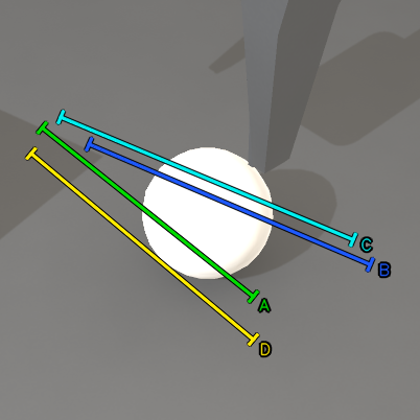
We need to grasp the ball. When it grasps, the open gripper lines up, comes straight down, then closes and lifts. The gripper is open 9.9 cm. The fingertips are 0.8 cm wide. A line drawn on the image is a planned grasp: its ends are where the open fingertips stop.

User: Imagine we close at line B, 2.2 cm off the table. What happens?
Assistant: It's held firmly, and lifts cleanly.
